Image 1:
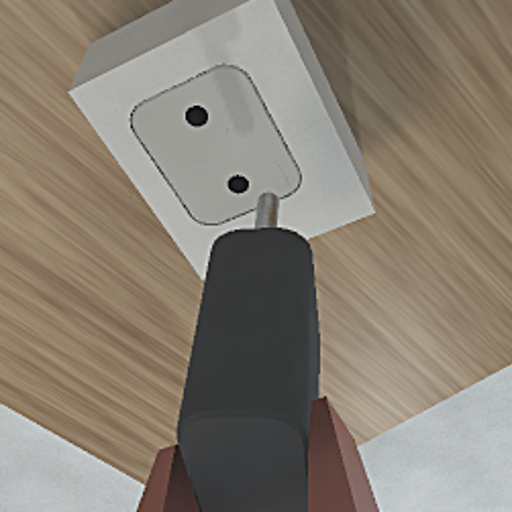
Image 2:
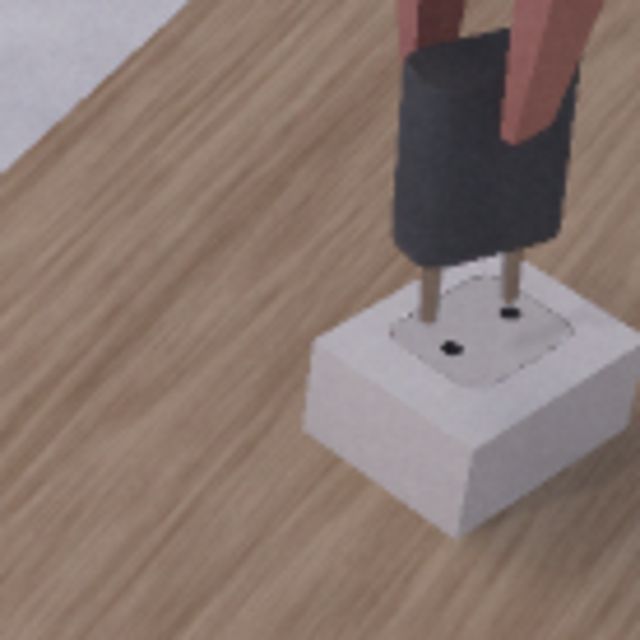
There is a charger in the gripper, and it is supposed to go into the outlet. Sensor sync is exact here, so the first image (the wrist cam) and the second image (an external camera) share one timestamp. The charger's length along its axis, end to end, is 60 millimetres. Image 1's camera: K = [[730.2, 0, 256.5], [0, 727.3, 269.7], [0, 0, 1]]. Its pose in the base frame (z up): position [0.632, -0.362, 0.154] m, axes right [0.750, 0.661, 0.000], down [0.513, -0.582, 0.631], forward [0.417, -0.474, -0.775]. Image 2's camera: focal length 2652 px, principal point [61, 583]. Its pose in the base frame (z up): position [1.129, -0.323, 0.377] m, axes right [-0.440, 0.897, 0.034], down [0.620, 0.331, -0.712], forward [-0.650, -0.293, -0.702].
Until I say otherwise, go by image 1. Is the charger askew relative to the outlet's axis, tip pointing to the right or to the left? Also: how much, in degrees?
Right, 4 deg
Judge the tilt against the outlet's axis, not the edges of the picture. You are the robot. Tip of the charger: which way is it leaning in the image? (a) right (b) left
a
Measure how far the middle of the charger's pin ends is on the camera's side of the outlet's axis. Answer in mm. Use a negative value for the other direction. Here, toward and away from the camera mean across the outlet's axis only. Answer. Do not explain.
-10.0
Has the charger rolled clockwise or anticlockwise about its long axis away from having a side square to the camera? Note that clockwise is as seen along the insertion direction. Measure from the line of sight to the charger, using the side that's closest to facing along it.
Anticlockwise
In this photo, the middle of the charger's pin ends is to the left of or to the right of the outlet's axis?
Right
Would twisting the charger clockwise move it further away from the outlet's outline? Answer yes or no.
Yes
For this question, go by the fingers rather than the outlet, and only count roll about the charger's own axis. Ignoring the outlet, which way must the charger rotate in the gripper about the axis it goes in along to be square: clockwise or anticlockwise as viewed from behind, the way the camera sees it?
anticlockwise
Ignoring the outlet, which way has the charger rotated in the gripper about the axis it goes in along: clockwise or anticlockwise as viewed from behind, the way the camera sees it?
clockwise
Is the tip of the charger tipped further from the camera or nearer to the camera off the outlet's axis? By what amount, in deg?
Nearer, 2 deg
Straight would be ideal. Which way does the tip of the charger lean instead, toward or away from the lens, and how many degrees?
Toward the lens, 2°
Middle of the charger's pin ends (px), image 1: [273, 236]
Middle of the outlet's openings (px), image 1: [218, 151]
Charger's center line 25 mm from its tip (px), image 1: [265, 320]
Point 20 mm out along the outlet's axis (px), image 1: [214, 202]
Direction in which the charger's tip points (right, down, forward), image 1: [0.07, -0.66, 0.75]
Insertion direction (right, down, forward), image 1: [0.00, -0.63, 0.78]
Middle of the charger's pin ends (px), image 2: [468, 309]
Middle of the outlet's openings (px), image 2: [481, 331]
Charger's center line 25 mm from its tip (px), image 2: [478, 207]
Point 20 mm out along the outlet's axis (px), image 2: [495, 257]
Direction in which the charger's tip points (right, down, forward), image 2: [0.02, 0.75, 0.66]
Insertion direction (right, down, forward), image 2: [-0.03, 0.71, 0.70]
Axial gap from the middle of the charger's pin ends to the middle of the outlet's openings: 17.3 mm
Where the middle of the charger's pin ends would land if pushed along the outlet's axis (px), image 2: [456, 372]
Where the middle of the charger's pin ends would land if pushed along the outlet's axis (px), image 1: [272, 191]
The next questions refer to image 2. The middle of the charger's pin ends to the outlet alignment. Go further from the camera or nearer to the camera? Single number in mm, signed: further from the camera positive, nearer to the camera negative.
15.5
